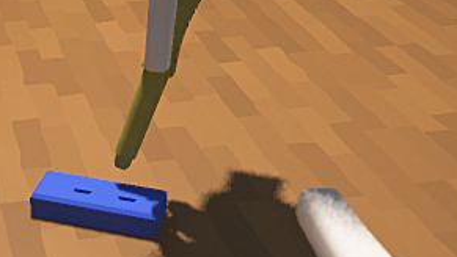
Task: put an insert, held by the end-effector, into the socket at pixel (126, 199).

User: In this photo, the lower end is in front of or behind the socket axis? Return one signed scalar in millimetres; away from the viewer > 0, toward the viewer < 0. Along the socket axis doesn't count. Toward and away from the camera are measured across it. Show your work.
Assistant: Lower end at (119, 168), socket at (126, 199)
Gap along the axis ≈ 5.9 mm
Pushed straight in, it lands at (119, 183)
Its miss has a component of 15.6 px away from the viewer
Scale that way ≈ 1.7 px/mm
Offset = 15.6 / 1.7 = 9.2 mm
Answer: 9.2
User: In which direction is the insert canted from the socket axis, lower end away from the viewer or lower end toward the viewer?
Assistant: Toward
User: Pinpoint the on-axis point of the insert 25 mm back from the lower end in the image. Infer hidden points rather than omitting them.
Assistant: (145, 101)
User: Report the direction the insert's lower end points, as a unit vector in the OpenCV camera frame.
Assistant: [-0.29, 0.79, 0.54]
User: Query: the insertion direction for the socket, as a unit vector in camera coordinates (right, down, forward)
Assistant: [0.00, 0.80, 0.60]
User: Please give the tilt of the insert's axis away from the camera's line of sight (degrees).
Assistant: 63
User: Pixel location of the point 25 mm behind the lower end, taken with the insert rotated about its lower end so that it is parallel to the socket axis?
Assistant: (122, 99)
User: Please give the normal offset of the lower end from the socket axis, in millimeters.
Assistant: 9.6
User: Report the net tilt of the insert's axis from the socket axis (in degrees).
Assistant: 17
